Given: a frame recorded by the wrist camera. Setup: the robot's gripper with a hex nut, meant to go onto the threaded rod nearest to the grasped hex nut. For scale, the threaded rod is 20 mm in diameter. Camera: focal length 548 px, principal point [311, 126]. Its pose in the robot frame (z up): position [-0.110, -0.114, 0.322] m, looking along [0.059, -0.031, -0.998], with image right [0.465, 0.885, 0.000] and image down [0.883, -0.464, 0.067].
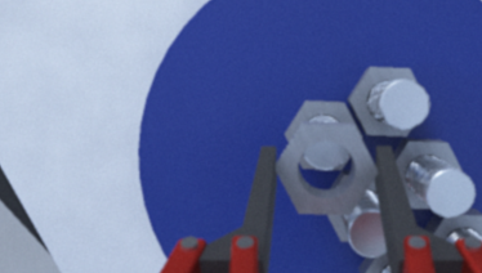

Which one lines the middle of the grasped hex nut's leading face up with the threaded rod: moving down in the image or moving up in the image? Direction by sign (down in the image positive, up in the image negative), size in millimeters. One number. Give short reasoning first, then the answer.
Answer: Leading end at [325, 163], threaded rod at [325, 145]
Gap along the axis ≈ 4.0 mm
Pushed straight on, it lands at [325, 162]
Its miss has a component of 16.4 px down in the image
Scale that way ≈ 2.53 px/mm
Offset = 16.4 / 2.53 = 6.5 mm
=> -6.5
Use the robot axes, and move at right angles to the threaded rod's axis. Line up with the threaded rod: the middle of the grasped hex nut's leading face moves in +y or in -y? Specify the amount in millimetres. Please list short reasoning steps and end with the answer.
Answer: Move right ≈ 0.3 mm, along [0.46, 0.89, 0.00]
Move down in the image ≈ -6.5 mm, along [0.89, -0.46, 0.00]
y: 0.3 × 0.89 + -6.5 × -0.46 = 3.3 mm
=> 3.3 mm +y
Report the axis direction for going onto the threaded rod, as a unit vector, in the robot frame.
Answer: [0.00, 0.00, -1.00]
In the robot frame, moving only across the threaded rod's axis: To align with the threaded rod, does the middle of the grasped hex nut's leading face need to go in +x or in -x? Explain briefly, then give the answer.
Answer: Move right ≈ 0.3 mm, along [0.46, 0.89, 0.00]
Move down in the image ≈ -6.5 mm, along [0.89, -0.46, 0.00]
x: 0.3 × 0.46 + -6.5 × 0.89 = -5.6 mm
=> -x
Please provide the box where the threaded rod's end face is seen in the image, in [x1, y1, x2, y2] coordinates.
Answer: [302, 122, 348, 168]
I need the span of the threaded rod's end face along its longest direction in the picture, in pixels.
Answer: 46
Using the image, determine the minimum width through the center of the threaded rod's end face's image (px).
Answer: 46
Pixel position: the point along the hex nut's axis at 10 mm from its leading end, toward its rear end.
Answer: [325, 167]
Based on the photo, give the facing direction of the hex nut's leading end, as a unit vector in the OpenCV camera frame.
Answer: [0.00, -0.07, 1.00]
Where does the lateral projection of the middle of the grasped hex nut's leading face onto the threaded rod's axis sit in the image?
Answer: [326, 146]
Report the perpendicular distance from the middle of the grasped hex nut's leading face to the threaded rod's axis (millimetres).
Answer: 6.5
